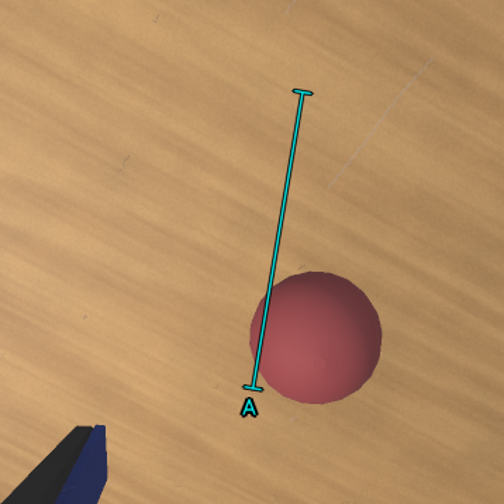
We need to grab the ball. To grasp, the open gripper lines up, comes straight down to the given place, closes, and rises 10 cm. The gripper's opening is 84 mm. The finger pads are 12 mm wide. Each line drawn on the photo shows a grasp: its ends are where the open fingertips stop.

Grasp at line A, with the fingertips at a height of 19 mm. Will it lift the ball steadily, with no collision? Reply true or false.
false
